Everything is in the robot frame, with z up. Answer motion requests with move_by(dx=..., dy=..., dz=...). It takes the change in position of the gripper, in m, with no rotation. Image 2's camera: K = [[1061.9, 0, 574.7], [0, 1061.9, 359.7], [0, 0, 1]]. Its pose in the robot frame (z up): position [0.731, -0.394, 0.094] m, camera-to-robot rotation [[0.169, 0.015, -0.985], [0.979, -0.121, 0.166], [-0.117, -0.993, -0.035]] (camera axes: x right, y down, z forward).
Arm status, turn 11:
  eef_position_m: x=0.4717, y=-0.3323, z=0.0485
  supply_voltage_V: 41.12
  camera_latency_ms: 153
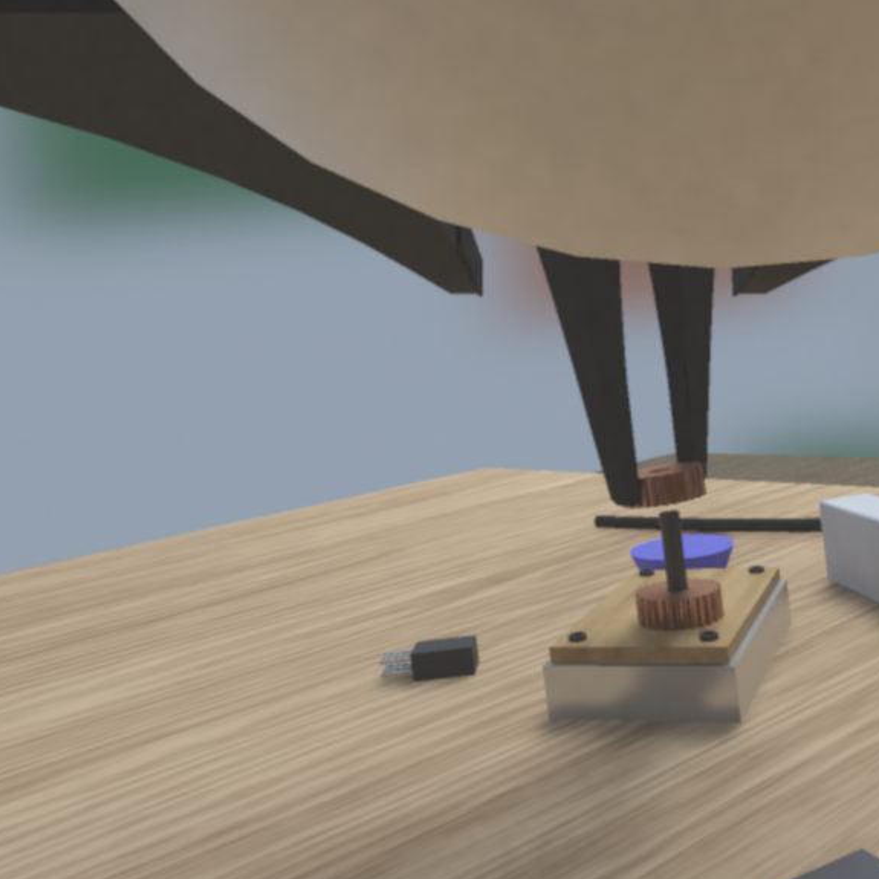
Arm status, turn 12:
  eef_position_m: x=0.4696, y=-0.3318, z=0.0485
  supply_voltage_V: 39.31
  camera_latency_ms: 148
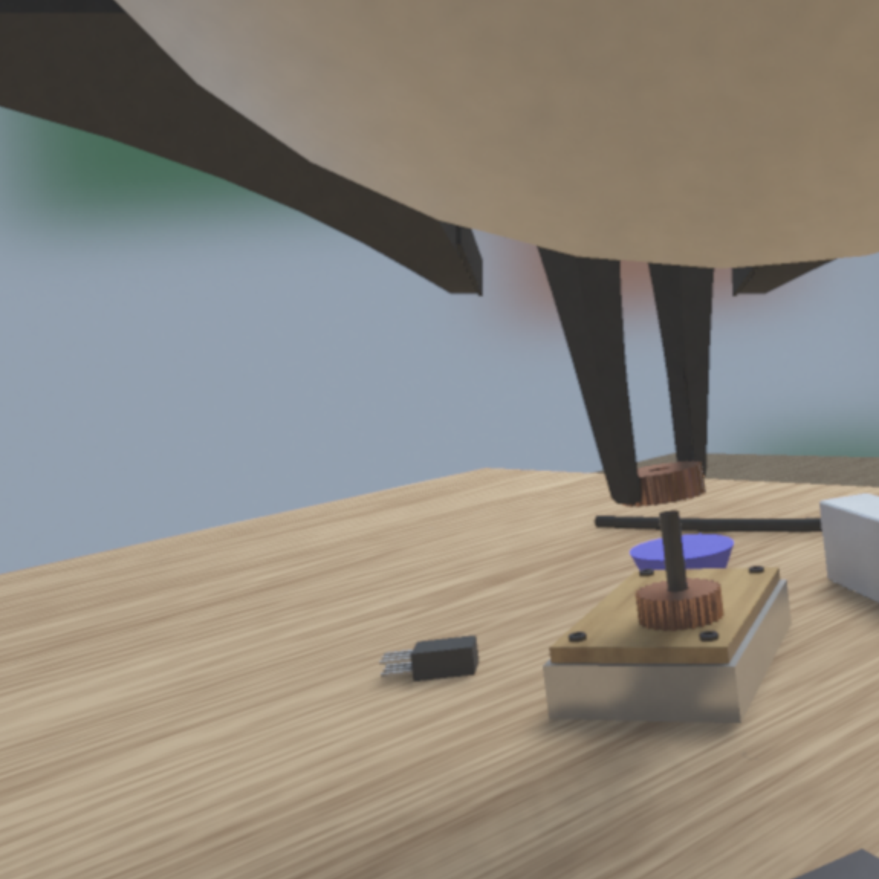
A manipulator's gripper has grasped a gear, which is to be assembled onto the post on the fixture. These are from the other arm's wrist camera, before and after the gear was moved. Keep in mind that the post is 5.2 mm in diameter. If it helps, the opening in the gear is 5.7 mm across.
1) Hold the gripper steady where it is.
move_by(dx=0.0000, dy=0.0000, dz=0.0000)

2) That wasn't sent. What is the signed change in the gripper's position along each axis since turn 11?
x=-0.0021, y=0.0005, z=0.0000
